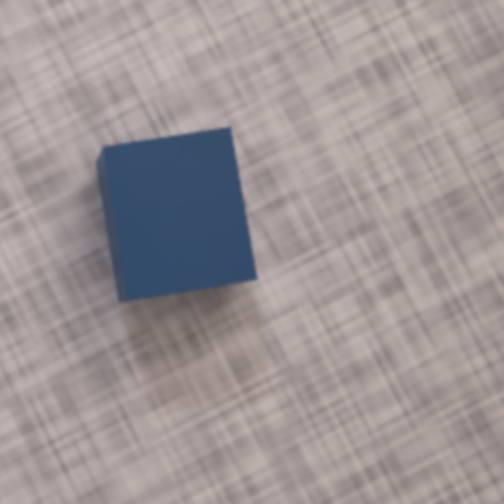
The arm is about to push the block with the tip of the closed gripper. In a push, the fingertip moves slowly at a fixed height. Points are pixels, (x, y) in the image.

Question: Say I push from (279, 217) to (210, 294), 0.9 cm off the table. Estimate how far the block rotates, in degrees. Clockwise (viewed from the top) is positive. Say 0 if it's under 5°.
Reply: 23
